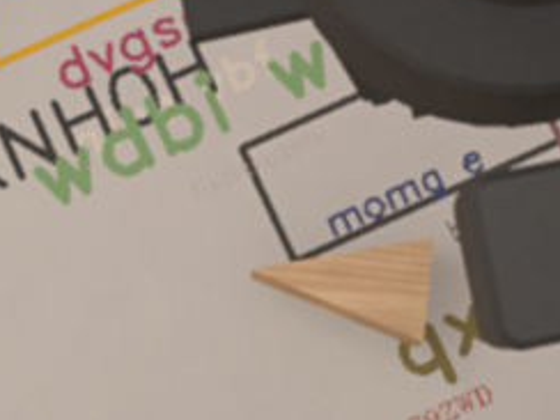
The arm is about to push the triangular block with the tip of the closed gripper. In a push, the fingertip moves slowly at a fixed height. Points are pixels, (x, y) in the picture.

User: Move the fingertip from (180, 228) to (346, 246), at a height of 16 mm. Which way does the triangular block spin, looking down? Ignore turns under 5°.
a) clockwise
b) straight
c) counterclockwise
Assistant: b
